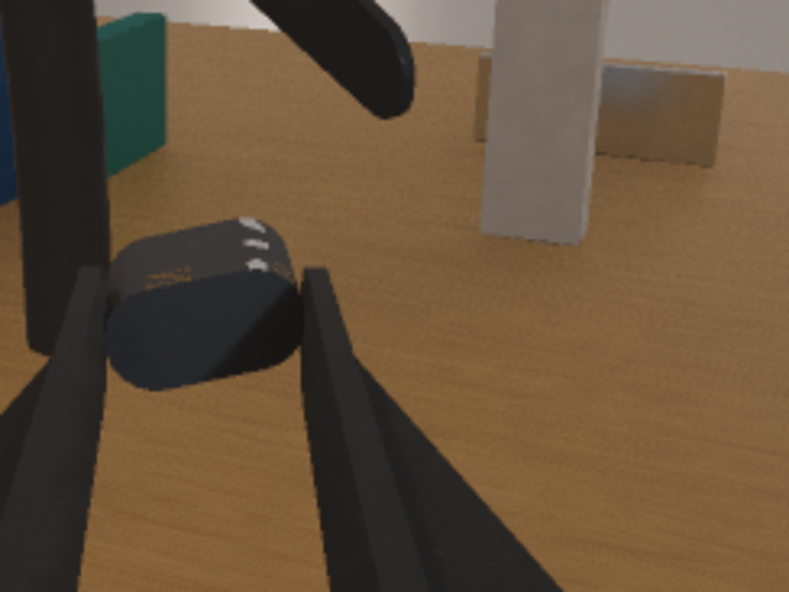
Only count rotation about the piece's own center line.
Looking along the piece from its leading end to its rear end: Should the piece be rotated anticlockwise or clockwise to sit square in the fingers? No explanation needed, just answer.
Anticlockwise

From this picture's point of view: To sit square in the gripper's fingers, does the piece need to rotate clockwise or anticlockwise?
Clockwise
